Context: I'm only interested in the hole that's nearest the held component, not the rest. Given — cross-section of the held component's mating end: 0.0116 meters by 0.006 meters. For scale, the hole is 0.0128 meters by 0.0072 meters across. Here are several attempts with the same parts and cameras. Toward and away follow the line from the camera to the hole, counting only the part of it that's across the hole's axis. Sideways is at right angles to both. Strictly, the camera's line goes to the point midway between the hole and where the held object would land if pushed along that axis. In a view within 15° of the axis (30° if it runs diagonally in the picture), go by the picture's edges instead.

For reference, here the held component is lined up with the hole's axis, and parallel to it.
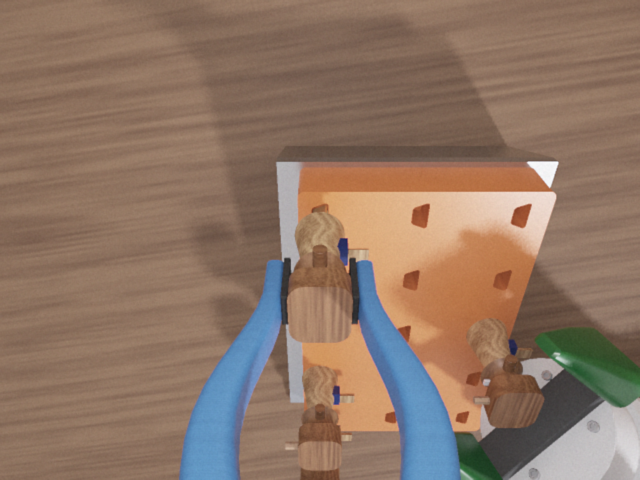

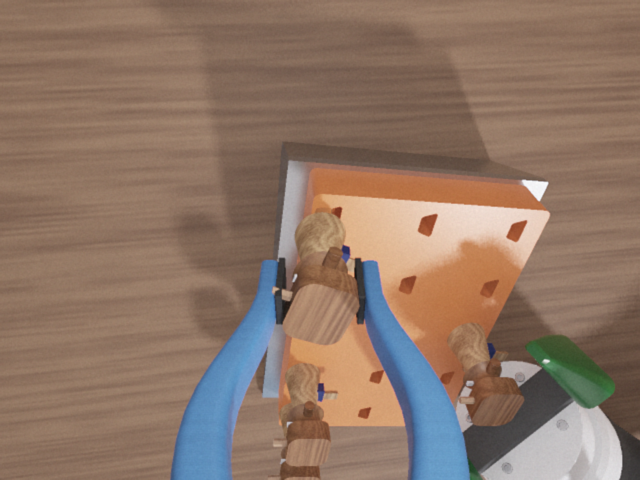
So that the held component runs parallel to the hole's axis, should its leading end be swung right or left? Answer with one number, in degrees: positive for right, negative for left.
-5

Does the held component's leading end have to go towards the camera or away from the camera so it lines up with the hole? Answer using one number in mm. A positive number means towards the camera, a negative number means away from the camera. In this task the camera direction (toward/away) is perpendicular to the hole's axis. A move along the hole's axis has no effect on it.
-3

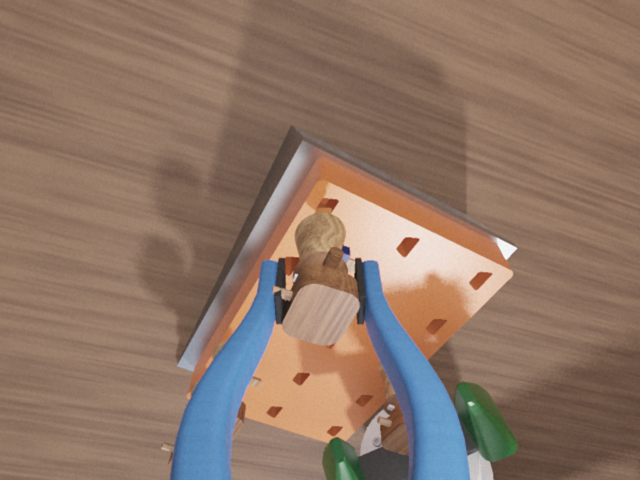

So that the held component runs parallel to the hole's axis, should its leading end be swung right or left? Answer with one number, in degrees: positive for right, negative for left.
0

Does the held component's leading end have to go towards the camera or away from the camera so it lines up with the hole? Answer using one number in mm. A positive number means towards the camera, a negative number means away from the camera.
0

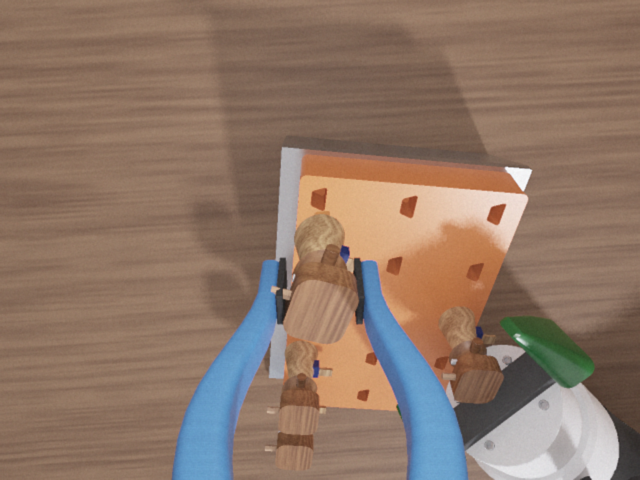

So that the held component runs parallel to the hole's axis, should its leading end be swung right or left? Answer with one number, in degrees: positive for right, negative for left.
0

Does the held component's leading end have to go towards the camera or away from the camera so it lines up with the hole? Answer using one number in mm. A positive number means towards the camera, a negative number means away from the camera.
-3

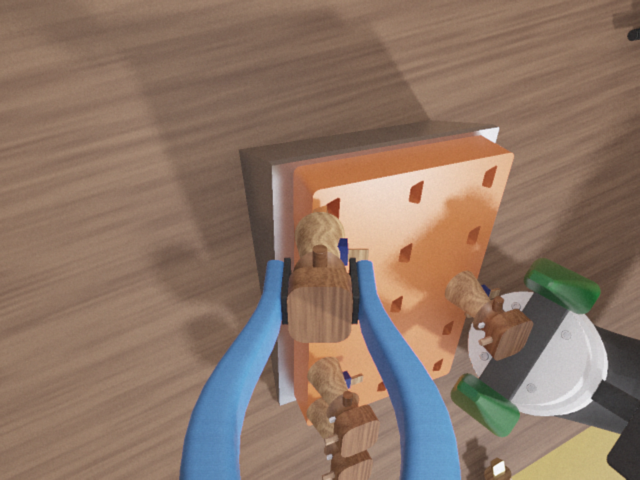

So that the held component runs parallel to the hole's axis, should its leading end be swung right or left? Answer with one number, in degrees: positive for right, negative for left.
-19

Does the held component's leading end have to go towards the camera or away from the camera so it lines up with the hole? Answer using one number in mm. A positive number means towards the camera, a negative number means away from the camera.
-4

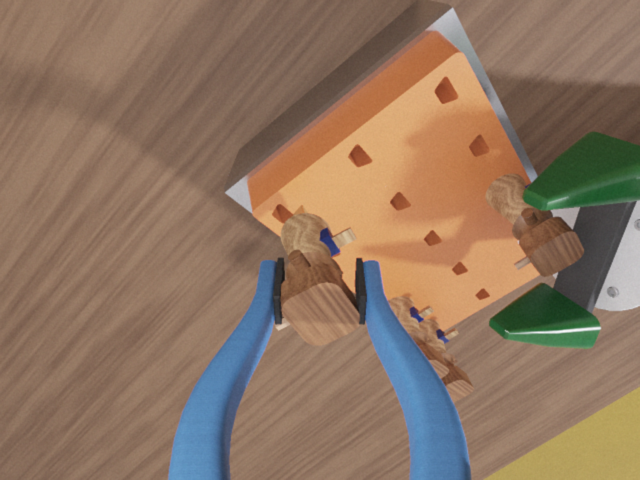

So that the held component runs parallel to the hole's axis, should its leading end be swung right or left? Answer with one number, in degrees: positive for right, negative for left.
-3

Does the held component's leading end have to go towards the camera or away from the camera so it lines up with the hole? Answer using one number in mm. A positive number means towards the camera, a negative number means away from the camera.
-6
